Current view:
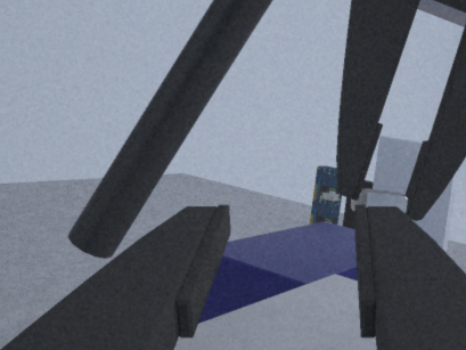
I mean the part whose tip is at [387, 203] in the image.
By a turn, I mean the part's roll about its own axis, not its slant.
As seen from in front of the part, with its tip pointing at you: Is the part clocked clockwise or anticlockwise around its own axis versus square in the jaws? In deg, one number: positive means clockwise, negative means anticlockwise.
-12
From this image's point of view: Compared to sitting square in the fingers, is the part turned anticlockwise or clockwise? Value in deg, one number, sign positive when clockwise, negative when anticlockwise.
-12
